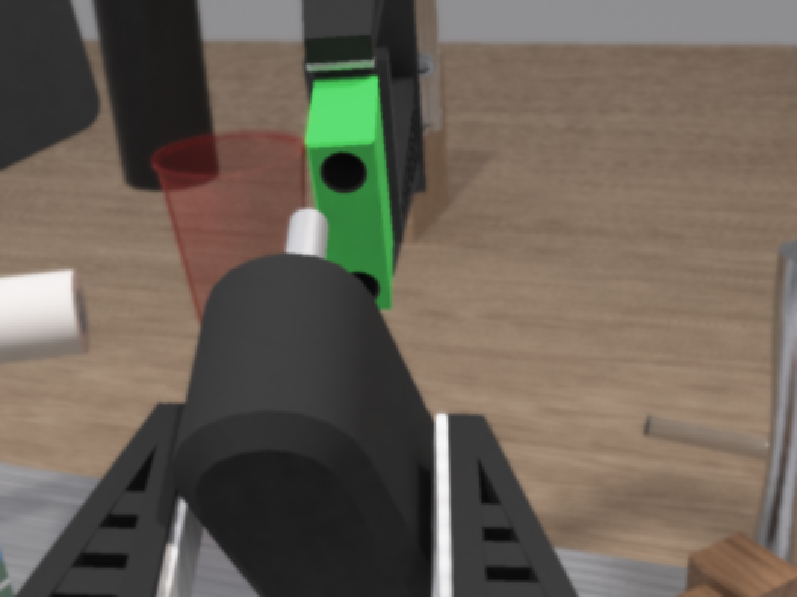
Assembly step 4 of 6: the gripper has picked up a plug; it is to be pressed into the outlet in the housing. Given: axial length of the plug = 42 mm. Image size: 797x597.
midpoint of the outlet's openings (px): (351, 233)
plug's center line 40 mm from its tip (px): (321, 548)
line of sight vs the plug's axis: 38.3°
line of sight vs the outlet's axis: 34.8°
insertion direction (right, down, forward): [0.00, -0.72, 0.70]
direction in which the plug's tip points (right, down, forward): [0.00, -0.73, 0.69]
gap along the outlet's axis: 19.5 mm
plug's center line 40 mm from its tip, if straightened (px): (320, 545)
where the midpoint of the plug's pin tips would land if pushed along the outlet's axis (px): (347, 194)
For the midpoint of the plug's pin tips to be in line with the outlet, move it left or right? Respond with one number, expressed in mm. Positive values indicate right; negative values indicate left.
0.9
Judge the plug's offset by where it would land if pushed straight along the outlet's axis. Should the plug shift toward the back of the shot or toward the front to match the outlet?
Toward the back
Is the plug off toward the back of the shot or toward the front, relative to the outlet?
Toward the front
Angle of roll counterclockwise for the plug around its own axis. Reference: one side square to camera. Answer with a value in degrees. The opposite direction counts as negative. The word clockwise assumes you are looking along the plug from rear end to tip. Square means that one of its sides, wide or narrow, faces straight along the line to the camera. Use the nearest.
25.6
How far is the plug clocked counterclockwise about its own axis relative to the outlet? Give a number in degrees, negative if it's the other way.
15.8
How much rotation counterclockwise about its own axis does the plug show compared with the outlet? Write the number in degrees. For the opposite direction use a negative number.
15.8
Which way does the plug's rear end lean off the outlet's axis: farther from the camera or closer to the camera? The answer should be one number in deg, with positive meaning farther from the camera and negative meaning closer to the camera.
0.8
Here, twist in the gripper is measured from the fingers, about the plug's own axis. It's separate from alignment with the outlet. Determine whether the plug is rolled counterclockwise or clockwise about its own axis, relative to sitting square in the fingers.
counterclockwise
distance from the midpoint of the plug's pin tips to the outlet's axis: 6.2 mm
